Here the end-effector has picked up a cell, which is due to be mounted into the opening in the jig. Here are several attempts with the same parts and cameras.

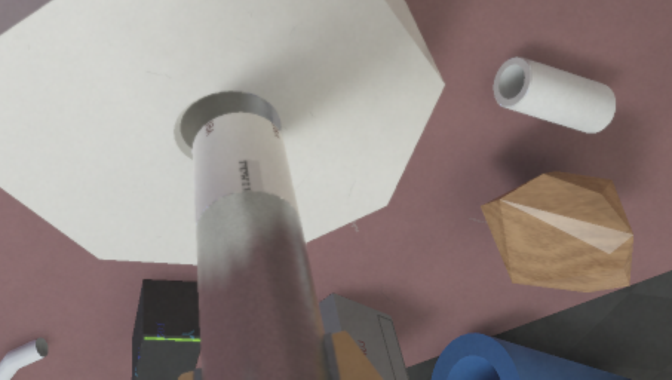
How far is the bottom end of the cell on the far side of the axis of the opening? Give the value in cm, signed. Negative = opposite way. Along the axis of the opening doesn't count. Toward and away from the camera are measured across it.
-0.26

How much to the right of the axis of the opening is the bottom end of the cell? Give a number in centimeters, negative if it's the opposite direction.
0.17

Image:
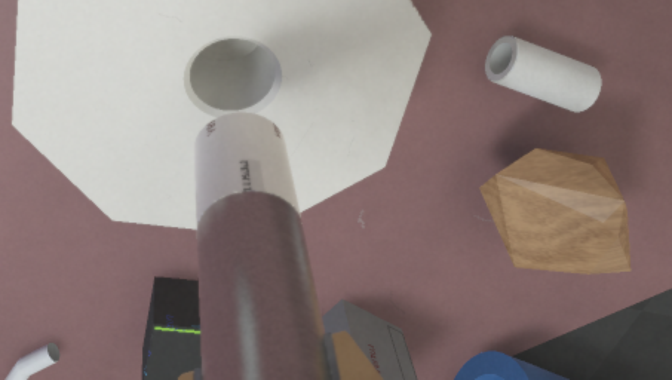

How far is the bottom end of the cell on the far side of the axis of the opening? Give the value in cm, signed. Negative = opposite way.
-0.01

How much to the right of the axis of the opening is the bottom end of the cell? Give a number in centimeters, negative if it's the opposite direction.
-0.05

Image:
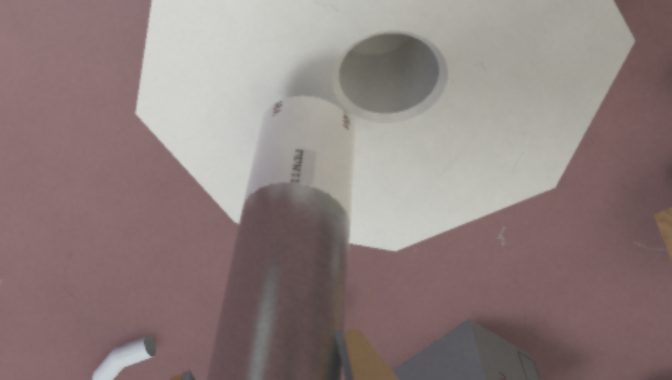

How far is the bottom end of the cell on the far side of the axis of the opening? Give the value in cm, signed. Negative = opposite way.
0.18

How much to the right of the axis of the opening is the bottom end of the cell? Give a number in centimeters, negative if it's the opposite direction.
-1.72

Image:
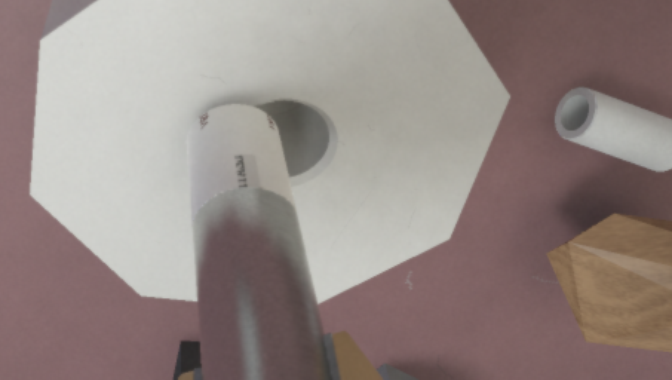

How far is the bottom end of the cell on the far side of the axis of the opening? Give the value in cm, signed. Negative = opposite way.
-0.45

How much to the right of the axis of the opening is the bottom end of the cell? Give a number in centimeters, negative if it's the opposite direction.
-0.94

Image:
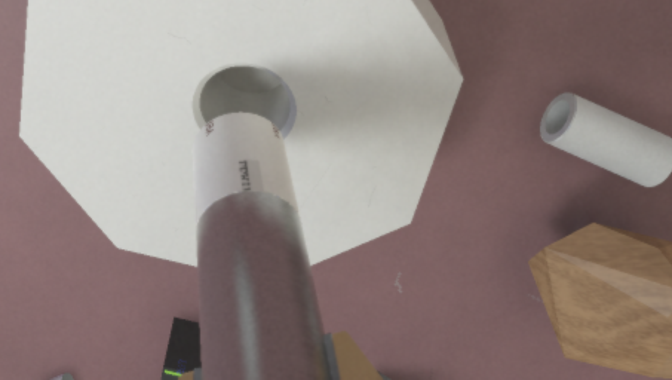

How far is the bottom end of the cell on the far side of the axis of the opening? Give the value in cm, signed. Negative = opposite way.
0.04

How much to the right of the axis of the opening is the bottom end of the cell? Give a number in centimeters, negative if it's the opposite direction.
0.01

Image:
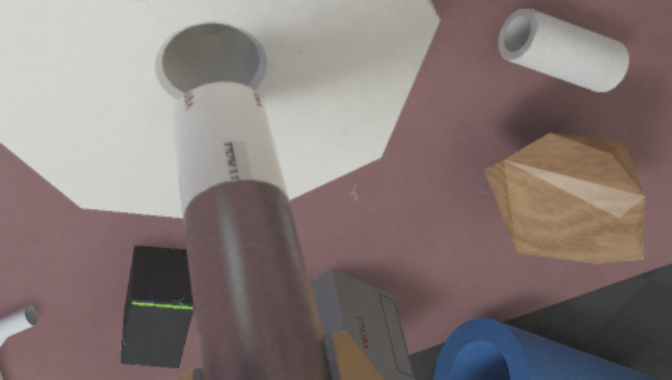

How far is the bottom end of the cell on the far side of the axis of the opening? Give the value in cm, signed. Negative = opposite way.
0.31

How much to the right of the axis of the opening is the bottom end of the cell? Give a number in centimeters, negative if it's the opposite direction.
0.08
